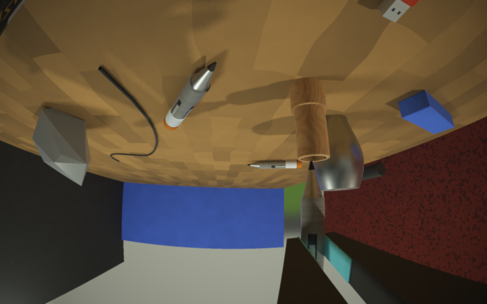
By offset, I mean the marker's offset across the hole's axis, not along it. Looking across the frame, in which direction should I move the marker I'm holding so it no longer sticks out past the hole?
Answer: To the right.

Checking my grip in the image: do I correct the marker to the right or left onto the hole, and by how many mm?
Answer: Right, 2 mm
